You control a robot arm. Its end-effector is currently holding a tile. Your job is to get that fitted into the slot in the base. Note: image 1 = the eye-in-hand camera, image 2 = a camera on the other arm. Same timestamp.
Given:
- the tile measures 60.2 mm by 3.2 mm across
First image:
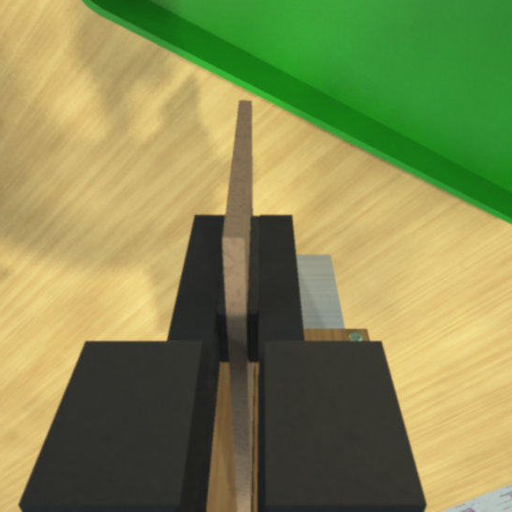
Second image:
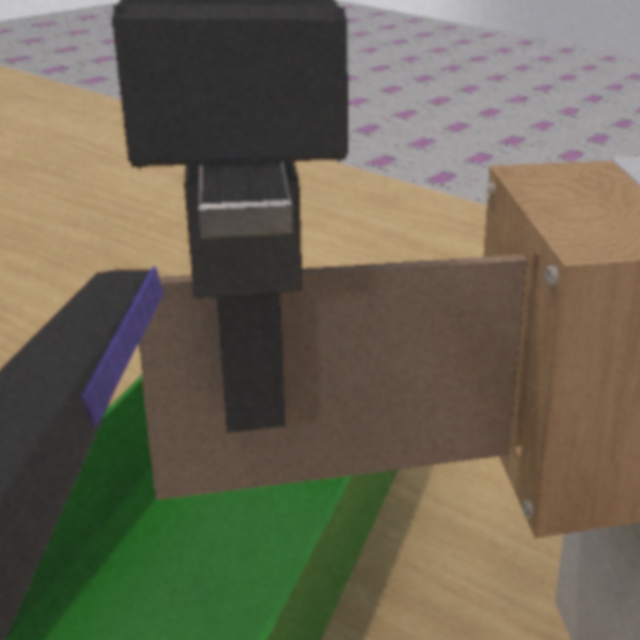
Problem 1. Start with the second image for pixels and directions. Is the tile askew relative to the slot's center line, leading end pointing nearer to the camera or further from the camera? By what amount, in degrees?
0°
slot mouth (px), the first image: (247, 432)
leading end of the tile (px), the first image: (247, 426)
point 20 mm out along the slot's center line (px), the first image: (246, 390)
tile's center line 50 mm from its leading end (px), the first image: (244, 305)
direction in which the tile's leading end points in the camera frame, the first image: [0.00, 0.81, 0.58]
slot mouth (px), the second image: (526, 358)
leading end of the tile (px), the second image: (515, 359)
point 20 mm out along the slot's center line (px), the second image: (452, 365)
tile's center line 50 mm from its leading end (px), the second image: (322, 378)
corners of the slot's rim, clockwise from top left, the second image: (533, 251), (538, 258), (519, 455), (515, 446)
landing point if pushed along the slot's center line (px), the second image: (526, 358)
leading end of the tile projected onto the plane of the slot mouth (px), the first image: (247, 431)
